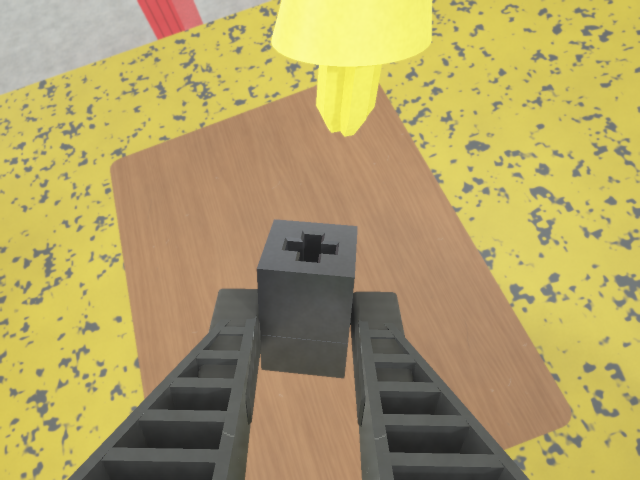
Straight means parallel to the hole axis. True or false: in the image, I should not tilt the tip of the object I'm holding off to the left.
True
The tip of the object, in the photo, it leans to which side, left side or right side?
left
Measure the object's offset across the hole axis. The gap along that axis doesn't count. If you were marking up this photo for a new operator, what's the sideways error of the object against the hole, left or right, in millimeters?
Right, 4.6 mm
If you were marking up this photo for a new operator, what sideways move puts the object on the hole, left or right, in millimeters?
Left, 4.6 mm
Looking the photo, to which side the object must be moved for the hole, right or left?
Left
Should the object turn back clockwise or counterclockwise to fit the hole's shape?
clockwise
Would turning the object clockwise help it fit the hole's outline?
Yes.
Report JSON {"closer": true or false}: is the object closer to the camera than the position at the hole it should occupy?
{"closer": false}
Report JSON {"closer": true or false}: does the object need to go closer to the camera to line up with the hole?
{"closer": true}
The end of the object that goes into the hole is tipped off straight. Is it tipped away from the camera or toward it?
away
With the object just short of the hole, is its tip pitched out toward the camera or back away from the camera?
Back away from the camera
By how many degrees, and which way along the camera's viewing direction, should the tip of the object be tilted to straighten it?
13.6° toward the camera
